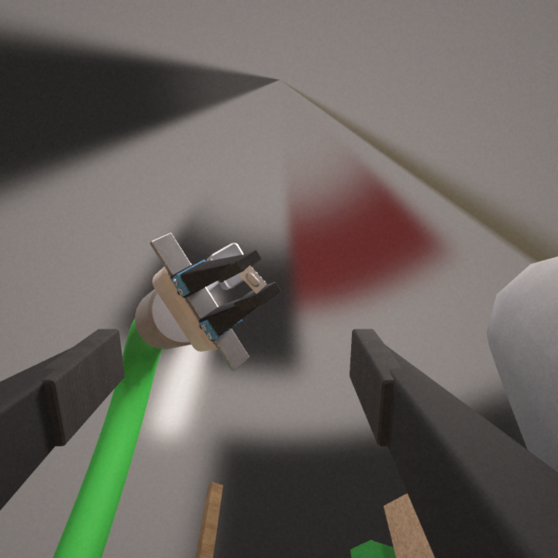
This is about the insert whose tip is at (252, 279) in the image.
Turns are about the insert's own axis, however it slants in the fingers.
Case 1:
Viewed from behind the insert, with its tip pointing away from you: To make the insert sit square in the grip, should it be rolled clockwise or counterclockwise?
counterclockwise

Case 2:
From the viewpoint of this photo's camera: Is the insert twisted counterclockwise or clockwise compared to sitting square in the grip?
counterclockwise
